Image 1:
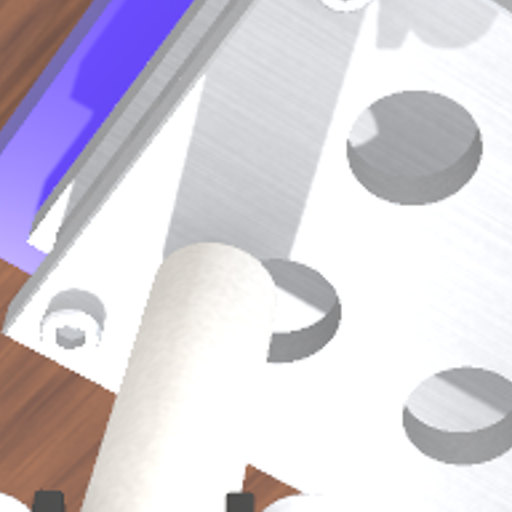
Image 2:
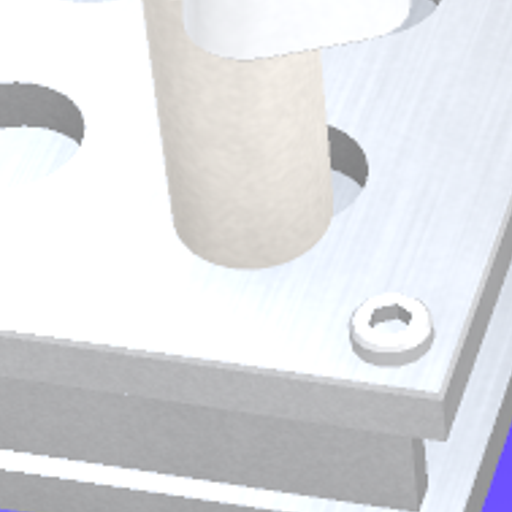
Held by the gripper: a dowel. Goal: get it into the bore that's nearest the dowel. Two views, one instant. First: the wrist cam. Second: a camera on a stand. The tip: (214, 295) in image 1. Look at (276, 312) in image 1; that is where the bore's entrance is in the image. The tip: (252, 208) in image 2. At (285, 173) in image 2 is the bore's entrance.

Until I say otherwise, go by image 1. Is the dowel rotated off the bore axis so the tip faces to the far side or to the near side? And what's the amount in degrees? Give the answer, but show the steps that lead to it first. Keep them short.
Tip at (214, 295)
20 mm back along its center line: (179, 435)
If it were straight, that would be at (201, 438)
The difference has a component of 0.1 px to the near side
At about 8.62 px/mm, that's 0.1 / 8.62 = 0.0 mm
Its rear end leans asin(0.0 / 20) = 0° that way
Answer: 0°
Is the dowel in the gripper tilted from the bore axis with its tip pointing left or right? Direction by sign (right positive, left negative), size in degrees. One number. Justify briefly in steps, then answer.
Tip at (214, 295)
20 mm back along its center line: (179, 435)
If it were straight, that would be at (201, 438)
The difference has a component of 21.9 px left
At about 11.13 px/mm, that's 21.9 / 11.13 = 2.0 mm
Its rear end leans asin(2.0 / 20) = 6° that way, so its tip points right
Answer: 6
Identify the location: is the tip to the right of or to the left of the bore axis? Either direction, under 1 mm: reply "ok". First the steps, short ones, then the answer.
Tip at (214, 295), bore at (276, 312)
Gap along the axis ≈ 3.0 mm
Pushed straight in, it lands at (216, 276)
Its miss has a component of 62.5 px left
Scale that way ≈ 9.64 px/mm
Offset = 62.5 / 9.64 = 6.5 mm
Answer: Left
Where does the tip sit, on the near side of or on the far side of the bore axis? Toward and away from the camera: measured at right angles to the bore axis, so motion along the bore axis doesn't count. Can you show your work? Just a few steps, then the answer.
Image 1: tip at (214, 295), bore at (276, 312)
Image 2: tip at (252, 208), bore at (285, 173)
Let g be the gap along the axis, d the offset away from image 1's camera, and s the offset to the right in image 1
s ≈ -6.5 mm
In image 1 it looks -1.4 mm out along the axis: 0.63 g + 0.78 d + 0.02 s = -1.4
In image 2 it looks -2.9 mm across the axis (right is positive): 0.99 d - 0.16 s = -2.9
Solving: g = 2.9 mm, d = -4.0 mm
Answer: Near side
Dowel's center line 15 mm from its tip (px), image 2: (238, 77)
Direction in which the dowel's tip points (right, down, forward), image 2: [-0.03, 0.64, 0.77]
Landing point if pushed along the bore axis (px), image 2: (256, 236)
